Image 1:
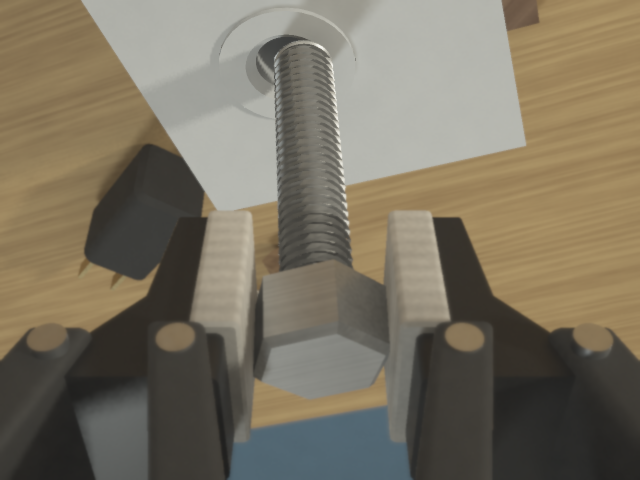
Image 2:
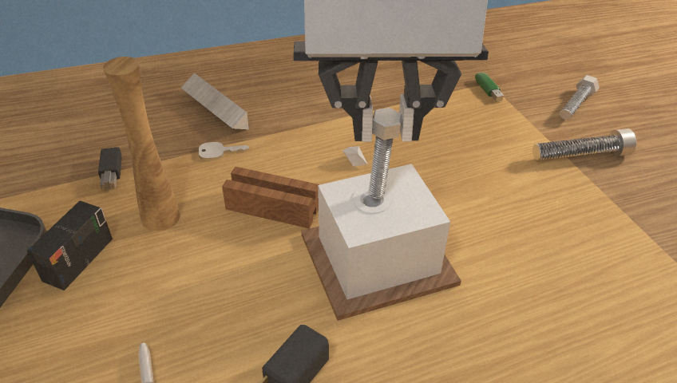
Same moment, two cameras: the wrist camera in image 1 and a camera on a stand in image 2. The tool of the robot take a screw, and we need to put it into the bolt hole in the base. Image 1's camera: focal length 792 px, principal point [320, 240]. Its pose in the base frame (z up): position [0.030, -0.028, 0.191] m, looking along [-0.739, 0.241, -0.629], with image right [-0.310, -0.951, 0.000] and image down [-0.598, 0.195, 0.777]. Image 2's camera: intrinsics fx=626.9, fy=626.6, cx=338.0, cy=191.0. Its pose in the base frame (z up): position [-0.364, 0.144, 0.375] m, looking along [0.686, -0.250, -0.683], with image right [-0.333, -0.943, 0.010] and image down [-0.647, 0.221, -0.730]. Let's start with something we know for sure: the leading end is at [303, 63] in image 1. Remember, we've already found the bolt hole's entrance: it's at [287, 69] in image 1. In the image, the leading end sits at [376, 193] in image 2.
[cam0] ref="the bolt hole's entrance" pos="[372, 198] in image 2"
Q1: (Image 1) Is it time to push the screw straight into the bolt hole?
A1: No. Tilt the screw's rear end 3.1° left, pivoting on its leading end. Move the screw 3.1 mm left and 3.6 mm away from the camera. Then slide it straight in.
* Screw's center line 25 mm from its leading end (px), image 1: [308, 152]
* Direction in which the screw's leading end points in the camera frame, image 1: [-0.05, -0.78, 0.63]
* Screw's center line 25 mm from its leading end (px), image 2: [380, 167]
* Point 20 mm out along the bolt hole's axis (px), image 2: [373, 178]
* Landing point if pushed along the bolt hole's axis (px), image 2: [376, 195]
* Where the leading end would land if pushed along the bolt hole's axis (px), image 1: [303, 55]
